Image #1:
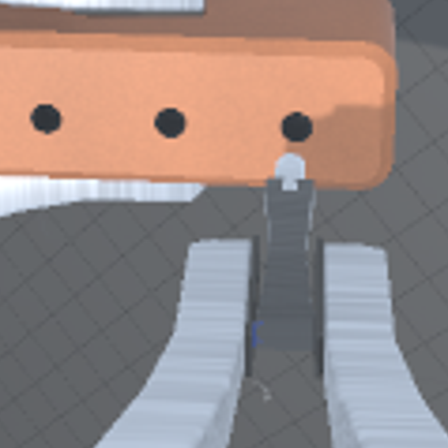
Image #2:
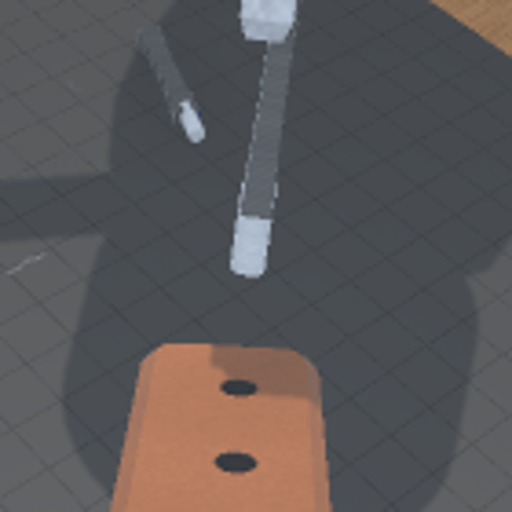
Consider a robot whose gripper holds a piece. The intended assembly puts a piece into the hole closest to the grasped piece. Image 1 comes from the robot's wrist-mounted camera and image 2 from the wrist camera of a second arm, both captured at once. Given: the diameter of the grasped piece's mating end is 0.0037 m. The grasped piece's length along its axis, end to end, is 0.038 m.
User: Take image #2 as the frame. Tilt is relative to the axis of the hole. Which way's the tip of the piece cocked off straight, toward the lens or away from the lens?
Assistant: Toward
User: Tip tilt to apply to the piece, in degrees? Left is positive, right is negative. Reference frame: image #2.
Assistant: -5°
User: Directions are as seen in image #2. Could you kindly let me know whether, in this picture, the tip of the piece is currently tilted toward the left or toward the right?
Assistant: The tip is tilted toward the left.
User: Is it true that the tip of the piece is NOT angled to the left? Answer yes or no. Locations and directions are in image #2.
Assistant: no
